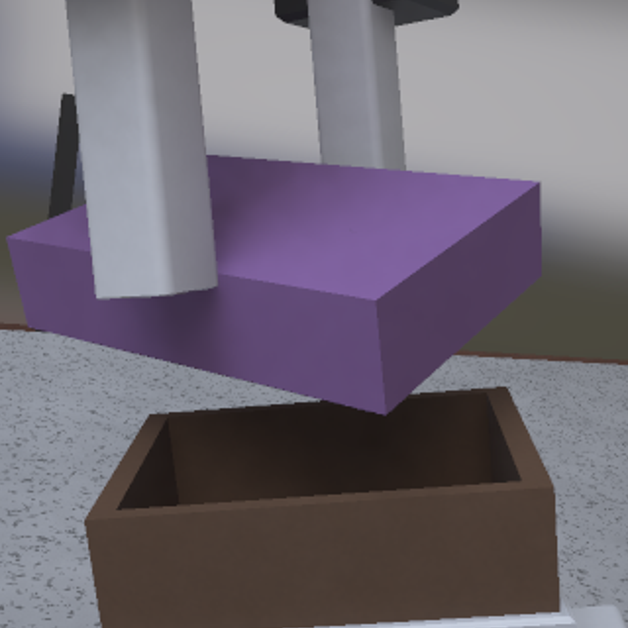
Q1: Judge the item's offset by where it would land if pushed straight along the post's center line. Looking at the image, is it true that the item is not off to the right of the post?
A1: Yes

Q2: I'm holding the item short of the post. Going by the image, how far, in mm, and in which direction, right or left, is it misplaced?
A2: 3.1 mm, left

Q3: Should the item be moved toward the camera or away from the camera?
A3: toward the camera

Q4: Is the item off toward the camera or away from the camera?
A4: away from the camera

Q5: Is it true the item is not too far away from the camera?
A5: No

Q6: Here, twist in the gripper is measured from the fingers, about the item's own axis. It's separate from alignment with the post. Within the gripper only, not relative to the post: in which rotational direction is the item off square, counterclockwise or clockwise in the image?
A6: Clockwise

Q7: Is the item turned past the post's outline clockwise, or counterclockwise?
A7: clockwise

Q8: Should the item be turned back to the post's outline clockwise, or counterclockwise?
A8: counterclockwise

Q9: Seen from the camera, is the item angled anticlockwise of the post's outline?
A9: No

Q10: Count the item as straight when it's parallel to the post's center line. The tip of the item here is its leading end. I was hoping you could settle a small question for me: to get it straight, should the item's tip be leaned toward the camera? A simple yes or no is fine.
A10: Yes

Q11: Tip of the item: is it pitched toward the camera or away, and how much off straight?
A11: Away, 10°

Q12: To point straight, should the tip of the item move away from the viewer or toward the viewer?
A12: toward
